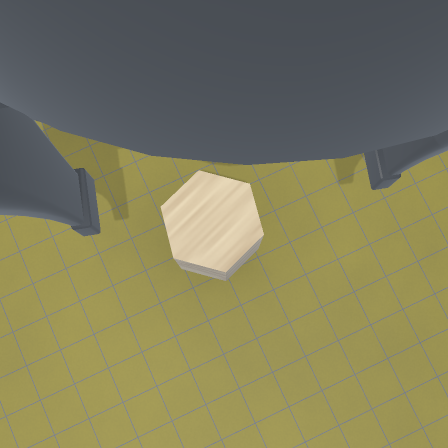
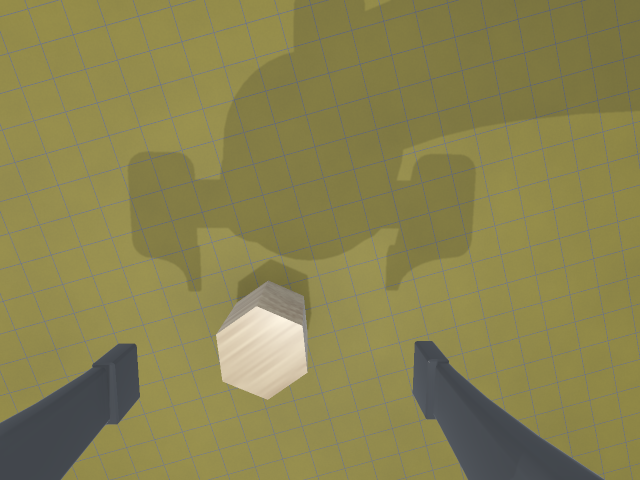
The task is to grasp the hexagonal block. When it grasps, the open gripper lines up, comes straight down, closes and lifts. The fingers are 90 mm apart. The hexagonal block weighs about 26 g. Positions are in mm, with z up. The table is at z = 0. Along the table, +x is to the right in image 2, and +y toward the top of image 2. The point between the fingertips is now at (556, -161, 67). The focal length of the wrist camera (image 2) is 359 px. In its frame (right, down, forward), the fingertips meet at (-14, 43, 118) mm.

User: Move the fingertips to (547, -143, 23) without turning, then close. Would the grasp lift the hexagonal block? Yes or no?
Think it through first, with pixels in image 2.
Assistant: Open fingertips: (162, 282) and (366, 281)
Their height above the table: 23 mm
Way in: clear.
The fingers overlap it by 18 mm from their tips.
They only catch its edge, so the first finger pushes it aside.
Answer: No

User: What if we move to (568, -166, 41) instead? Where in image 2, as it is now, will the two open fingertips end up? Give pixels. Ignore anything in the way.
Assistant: (202, 350) and (426, 348)
